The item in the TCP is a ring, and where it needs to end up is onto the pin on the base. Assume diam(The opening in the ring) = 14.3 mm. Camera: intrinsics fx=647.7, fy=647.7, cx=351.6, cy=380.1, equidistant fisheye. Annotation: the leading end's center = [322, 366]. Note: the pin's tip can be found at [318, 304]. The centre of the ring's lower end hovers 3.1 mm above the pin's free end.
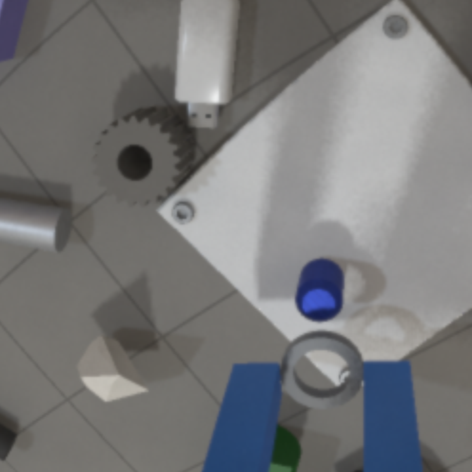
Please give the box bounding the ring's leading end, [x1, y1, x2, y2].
[282, 329, 363, 399]

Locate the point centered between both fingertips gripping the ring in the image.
[322, 374]

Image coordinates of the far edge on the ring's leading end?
[318, 399]

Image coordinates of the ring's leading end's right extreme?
[363, 370]

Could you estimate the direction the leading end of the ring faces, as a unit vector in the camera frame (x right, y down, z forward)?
[0.01, -0.54, 0.84]

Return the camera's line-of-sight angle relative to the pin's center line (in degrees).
26°

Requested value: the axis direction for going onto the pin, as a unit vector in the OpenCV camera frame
[0.01, -0.54, 0.84]

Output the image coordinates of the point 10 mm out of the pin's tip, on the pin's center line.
[316, 322]

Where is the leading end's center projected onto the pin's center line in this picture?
[317, 309]

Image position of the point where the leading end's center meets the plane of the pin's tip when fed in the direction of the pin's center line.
[323, 359]

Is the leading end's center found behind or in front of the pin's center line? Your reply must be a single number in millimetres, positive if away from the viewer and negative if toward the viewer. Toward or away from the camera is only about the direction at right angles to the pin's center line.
15.8

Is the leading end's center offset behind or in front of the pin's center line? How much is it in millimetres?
Behind, 15.8 mm

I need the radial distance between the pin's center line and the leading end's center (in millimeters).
16.0 mm
